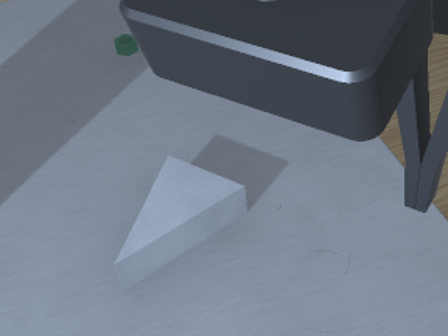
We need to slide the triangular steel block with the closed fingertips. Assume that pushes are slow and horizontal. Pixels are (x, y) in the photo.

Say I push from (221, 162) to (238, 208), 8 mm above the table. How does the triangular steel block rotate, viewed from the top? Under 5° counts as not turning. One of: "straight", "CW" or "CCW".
CW

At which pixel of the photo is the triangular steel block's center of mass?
(180, 212)

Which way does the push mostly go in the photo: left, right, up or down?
down
